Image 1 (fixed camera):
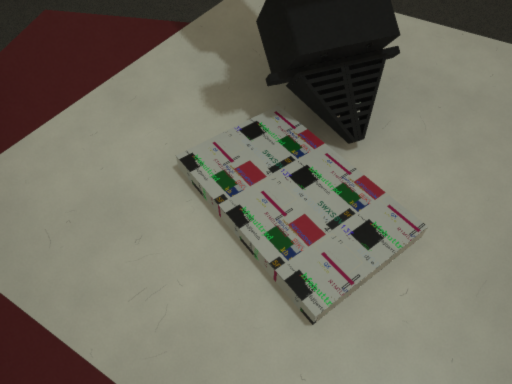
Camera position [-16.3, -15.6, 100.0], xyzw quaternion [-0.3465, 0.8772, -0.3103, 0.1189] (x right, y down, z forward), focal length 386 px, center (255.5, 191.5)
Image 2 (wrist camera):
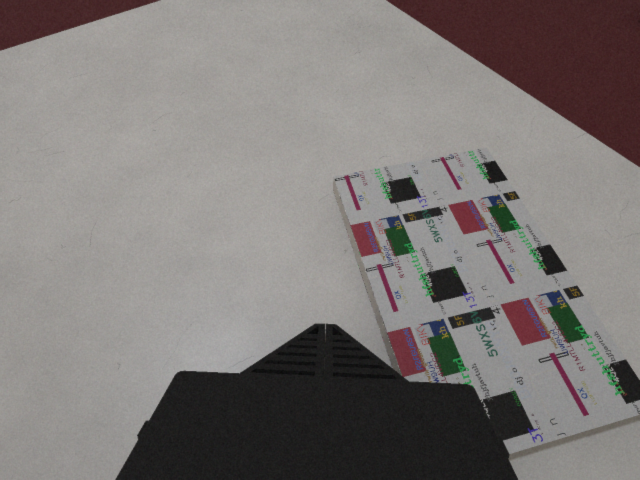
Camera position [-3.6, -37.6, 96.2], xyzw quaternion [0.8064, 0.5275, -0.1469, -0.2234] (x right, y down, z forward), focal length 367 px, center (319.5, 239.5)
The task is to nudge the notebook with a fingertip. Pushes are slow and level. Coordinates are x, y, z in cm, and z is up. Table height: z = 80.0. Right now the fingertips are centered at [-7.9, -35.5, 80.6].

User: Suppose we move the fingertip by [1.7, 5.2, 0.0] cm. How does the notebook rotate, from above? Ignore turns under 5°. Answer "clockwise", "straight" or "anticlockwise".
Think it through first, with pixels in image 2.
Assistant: The push goes from [325, 331] to [448, 319].
In image 2, it goes mostly right.
The center of mass is at [463, 277].
The push's line passes below the center of mass.
Pushing right, below the center of mass, turns it counterclockwise.
Answer: anticlockwise

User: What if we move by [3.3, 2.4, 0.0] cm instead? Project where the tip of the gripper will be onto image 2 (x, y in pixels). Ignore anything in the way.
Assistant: [412, 380]

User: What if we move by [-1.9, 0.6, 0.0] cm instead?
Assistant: [319, 288]
